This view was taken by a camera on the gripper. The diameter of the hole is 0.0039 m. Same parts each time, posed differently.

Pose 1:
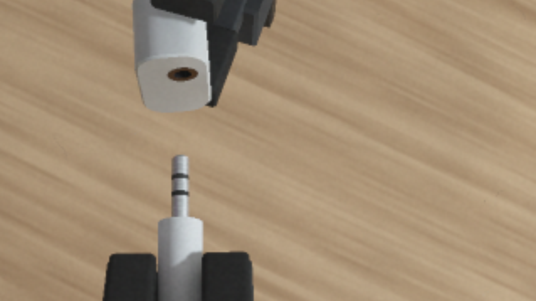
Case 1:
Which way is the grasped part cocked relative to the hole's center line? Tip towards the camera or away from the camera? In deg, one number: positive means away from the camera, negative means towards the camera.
0
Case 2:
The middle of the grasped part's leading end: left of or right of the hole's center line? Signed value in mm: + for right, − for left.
-1.7
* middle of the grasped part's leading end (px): (180, 156)
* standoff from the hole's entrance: 19.5 mm

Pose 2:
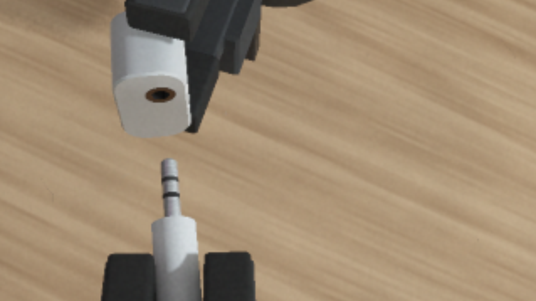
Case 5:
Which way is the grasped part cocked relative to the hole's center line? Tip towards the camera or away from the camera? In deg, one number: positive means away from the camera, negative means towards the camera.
0
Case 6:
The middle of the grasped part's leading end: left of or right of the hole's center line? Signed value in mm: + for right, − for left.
+0.7
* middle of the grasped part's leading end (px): (168, 160)
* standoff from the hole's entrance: 15.0 mm

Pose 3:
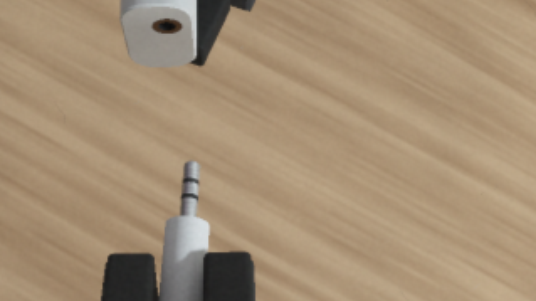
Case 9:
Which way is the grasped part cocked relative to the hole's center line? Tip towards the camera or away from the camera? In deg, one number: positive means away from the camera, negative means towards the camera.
+8
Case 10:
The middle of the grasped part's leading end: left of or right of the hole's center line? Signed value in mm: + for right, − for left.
+5.4
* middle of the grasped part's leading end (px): (192, 163)
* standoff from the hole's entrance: 29.7 mm

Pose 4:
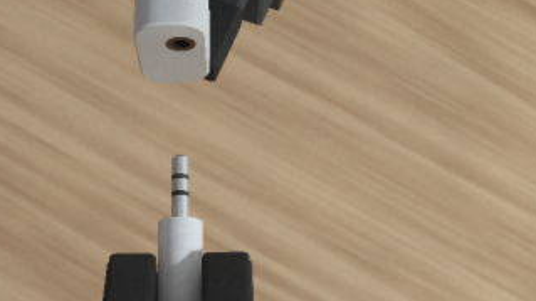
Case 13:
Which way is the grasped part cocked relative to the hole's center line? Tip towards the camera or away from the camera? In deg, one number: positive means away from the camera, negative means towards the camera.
0
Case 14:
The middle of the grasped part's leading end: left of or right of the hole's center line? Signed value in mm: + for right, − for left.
0.0
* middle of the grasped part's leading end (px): (180, 156)
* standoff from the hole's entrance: 25.9 mm

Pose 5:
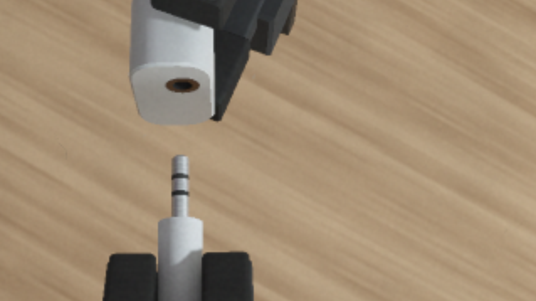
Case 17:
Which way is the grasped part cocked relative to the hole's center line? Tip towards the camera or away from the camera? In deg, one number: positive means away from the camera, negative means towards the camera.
0
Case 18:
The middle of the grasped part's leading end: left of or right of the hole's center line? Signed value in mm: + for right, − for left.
-0.4
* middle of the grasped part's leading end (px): (180, 156)
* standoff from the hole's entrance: 8.7 mm

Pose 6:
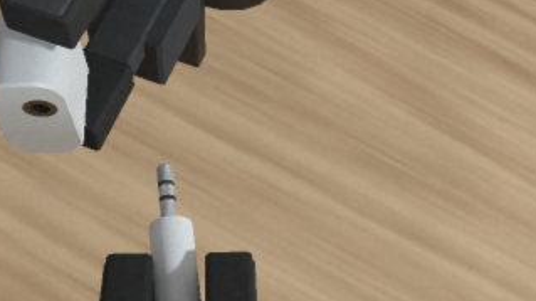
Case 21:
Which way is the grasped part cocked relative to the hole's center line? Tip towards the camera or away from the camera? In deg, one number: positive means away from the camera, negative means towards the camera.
+8
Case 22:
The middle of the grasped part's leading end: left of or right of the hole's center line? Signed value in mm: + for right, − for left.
+24.8
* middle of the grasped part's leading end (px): (164, 166)
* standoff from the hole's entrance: 0.3 mm
